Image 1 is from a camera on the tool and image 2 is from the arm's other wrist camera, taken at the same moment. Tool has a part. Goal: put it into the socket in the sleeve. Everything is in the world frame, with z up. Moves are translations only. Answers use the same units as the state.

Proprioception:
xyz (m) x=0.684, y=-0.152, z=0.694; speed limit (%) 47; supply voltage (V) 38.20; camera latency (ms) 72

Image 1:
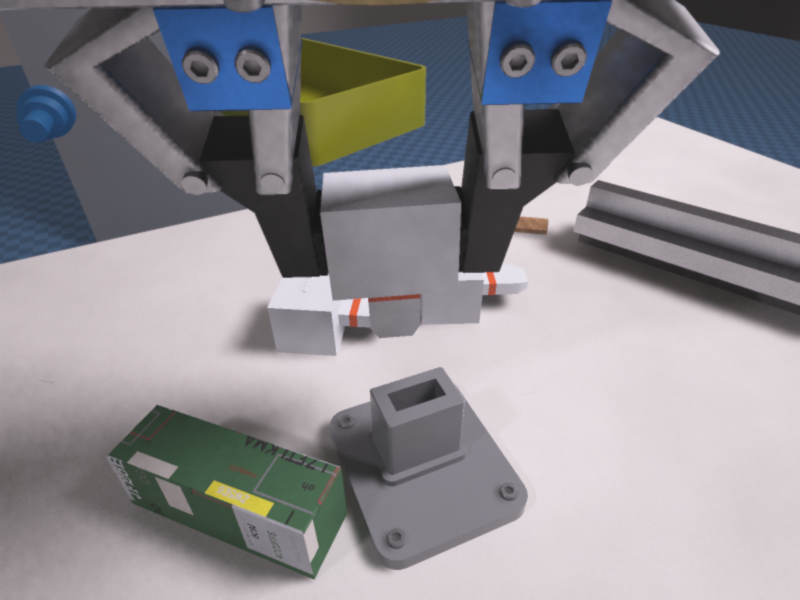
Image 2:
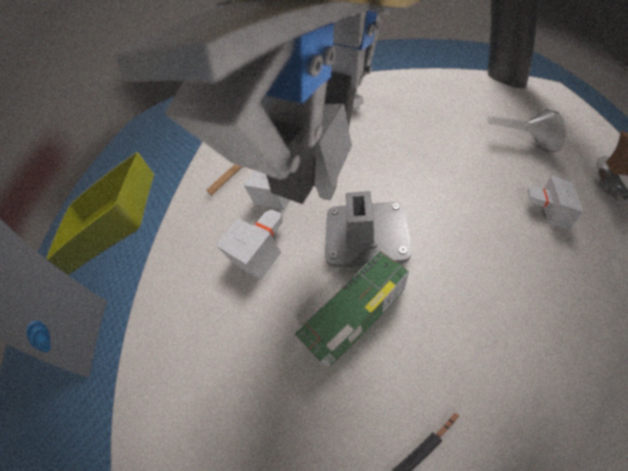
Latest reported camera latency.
72 ms

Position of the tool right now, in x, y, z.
x=0.684, y=-0.152, z=0.694

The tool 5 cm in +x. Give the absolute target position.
x=0.734, y=-0.152, z=0.694

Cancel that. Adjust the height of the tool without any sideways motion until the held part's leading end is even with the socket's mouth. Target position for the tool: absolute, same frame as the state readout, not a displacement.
x=0.684, y=-0.152, z=0.683
